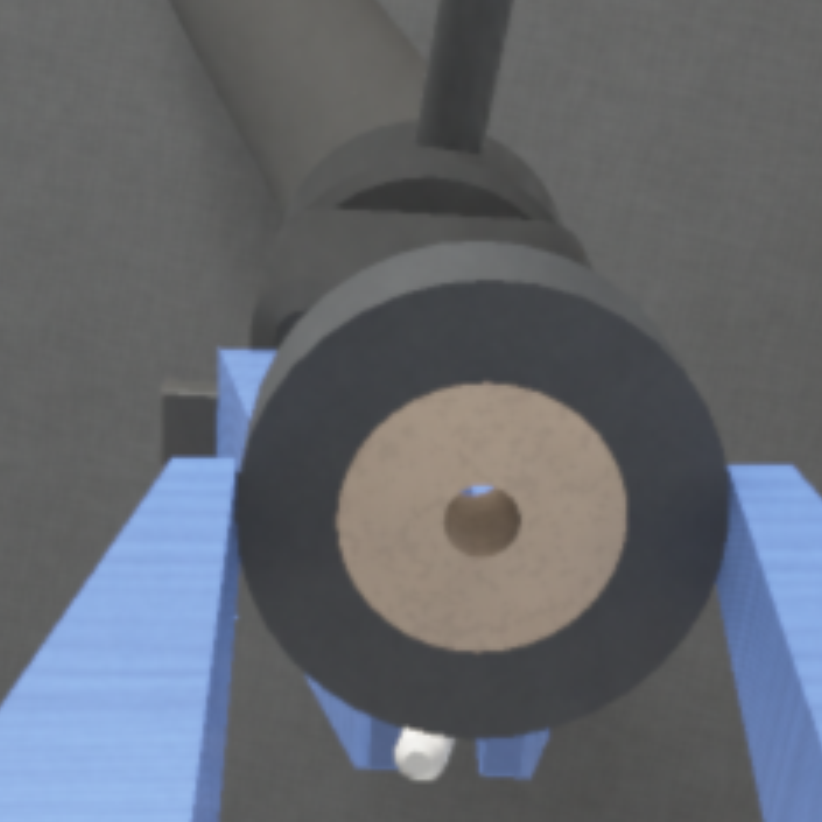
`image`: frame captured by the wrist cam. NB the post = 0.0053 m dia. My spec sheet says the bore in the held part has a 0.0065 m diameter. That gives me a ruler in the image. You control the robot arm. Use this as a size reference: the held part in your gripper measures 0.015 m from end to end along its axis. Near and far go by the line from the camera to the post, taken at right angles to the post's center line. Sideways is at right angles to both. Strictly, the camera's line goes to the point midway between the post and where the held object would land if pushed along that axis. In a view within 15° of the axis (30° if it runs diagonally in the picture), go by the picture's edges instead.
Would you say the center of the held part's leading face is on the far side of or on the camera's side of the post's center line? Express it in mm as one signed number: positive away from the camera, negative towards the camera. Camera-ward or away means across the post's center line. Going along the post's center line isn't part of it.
-34.8
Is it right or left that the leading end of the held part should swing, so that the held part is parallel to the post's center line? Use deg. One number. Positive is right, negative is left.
13
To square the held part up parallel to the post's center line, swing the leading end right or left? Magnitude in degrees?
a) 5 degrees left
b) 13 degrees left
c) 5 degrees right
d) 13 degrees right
d
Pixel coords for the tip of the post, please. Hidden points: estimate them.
[417, 763]
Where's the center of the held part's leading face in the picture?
[471, 461]
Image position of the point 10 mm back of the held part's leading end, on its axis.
[478, 501]
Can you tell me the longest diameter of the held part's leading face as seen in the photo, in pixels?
451
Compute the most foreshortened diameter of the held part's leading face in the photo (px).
420
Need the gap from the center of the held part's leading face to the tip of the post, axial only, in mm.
5.0
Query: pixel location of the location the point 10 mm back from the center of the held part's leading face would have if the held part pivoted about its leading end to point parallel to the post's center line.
[450, 498]
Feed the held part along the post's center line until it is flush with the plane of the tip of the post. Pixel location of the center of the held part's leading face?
[481, 444]
